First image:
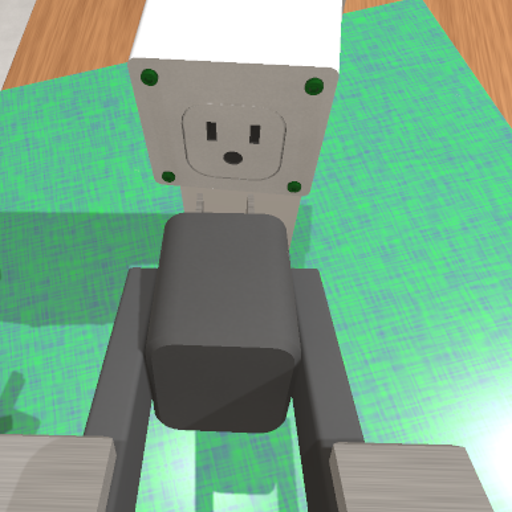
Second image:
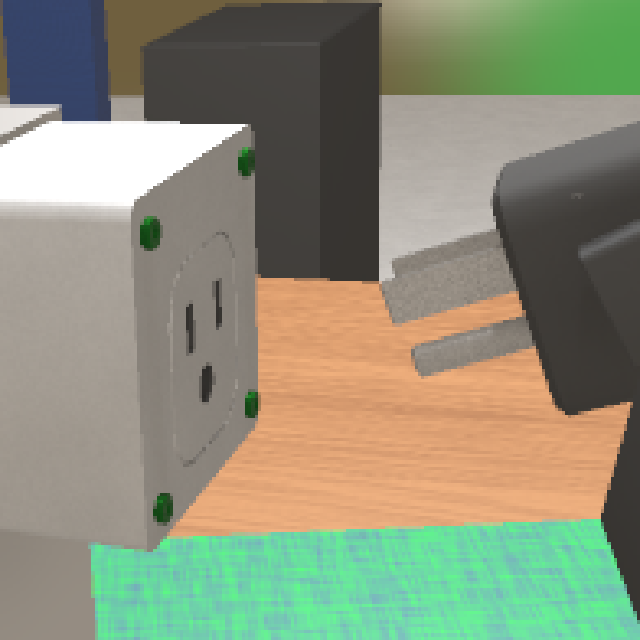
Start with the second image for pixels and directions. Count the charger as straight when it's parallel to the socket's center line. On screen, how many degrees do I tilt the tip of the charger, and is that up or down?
20.0°, up
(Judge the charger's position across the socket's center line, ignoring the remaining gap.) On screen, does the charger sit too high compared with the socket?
Yes
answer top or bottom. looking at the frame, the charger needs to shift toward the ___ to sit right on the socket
bottom
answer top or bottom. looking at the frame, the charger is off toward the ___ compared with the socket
top
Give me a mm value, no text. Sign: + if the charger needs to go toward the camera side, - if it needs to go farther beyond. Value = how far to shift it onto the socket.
-0.7
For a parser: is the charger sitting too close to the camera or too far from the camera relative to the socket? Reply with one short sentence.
It is too close to the camera.
